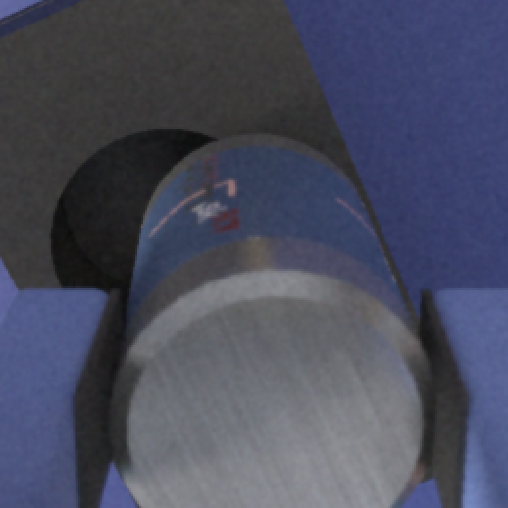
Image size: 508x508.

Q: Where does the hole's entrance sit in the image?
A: (168, 244)

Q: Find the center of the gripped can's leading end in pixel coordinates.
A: (255, 242)

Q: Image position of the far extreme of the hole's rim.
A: (188, 350)

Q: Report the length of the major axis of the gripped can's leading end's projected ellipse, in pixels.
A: 200 px

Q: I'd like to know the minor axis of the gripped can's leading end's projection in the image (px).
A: 188 px

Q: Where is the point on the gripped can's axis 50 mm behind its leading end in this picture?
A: (271, 389)

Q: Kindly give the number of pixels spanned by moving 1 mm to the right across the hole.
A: 6.7

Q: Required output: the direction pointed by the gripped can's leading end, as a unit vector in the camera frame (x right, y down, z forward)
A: [-0.05, -0.35, 0.94]

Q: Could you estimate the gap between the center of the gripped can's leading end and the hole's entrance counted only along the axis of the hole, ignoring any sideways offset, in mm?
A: 3 mm

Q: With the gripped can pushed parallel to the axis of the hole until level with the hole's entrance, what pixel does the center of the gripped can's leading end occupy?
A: (253, 236)

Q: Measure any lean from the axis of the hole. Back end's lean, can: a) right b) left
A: b

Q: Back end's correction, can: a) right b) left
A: a

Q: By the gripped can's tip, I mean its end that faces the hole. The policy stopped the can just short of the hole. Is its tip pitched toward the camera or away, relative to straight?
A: Its tip is pitched toward the camera.

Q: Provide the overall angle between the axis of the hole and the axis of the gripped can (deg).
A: 4 degrees
